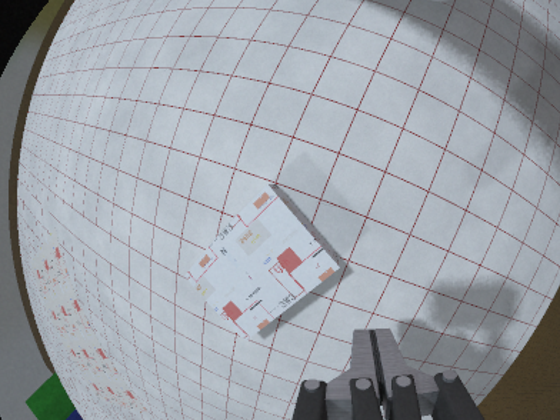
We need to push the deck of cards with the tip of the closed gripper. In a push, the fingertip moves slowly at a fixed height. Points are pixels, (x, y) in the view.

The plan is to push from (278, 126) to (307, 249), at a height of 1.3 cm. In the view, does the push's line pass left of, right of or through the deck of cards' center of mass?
Right of it

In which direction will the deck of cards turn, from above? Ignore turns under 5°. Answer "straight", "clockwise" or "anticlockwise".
clockwise
